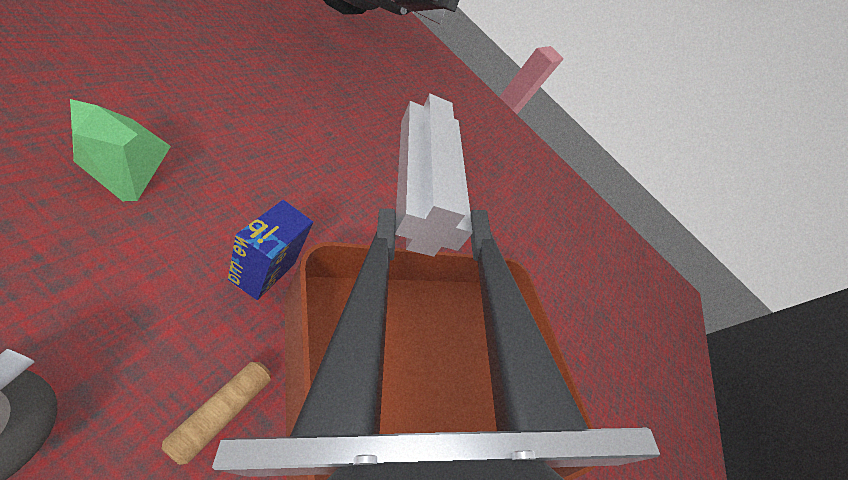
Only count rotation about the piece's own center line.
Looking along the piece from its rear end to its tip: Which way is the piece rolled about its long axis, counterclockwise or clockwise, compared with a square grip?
clockwise
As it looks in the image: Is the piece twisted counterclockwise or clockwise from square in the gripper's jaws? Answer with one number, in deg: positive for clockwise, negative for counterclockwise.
22
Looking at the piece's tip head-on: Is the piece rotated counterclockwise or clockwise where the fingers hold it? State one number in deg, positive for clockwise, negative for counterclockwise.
-22
